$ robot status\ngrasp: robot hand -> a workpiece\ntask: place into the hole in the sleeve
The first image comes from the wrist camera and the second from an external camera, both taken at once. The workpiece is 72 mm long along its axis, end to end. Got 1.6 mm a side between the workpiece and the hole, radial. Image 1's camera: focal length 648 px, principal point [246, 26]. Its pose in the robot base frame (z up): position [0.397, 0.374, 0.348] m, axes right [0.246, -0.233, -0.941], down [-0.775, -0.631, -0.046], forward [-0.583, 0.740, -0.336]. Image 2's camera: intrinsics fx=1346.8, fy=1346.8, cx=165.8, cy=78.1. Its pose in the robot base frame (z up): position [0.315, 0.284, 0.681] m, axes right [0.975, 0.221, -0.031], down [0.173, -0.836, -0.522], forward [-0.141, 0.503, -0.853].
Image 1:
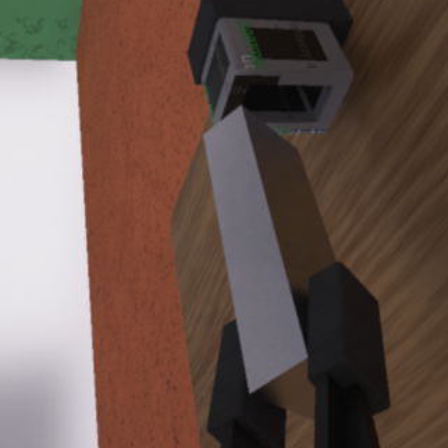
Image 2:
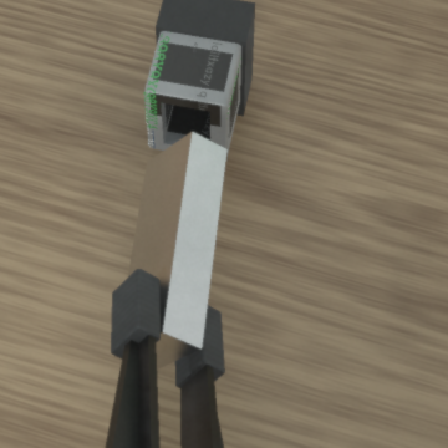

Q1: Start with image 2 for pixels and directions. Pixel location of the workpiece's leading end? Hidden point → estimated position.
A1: [186, 155]
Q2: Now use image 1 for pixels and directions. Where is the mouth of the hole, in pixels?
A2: [284, 104]
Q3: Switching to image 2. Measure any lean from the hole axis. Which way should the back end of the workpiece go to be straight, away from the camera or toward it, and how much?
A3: Away from the camera, 5 degrees.
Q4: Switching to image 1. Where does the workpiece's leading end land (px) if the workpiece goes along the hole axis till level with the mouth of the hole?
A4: [236, 93]
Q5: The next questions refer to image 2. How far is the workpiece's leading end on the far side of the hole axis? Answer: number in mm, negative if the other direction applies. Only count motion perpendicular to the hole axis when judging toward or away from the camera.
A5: -18.4
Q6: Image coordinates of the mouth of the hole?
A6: [186, 127]
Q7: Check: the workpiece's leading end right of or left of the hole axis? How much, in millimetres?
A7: 2.4 mm right
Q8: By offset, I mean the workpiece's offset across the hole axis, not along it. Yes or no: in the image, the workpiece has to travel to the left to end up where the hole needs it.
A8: Yes
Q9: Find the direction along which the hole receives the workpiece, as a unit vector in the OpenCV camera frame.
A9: [0.22, -0.84, 0.50]
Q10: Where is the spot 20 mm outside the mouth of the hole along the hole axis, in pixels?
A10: [173, 177]
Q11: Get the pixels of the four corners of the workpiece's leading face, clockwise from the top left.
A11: [147, 161], [192, 131], [227, 149], [181, 178]
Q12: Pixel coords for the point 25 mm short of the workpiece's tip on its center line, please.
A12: [177, 220]
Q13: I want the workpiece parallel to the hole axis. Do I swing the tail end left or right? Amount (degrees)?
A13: 5° left
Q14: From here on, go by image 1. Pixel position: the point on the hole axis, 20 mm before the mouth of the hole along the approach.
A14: [303, 151]
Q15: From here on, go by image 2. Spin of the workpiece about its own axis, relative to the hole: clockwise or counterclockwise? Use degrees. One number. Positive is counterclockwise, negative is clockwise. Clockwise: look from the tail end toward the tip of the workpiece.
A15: -36
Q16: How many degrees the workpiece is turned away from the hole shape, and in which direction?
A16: 36° clockwise
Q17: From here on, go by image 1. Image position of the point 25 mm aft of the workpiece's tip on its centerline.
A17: [269, 210]
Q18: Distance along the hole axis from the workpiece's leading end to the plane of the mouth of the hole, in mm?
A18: 20.2 mm
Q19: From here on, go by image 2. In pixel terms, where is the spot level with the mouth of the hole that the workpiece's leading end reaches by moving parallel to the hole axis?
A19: [199, 104]
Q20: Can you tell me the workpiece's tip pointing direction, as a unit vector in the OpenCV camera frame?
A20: [0.13, -0.80, 0.58]
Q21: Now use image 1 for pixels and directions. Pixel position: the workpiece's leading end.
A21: [251, 142]
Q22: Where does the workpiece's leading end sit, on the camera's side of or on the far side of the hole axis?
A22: camera's side
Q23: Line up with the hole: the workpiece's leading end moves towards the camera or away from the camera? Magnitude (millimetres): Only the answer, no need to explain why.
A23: 12.8 mm away
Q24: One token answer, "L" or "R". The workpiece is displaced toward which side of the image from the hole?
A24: L
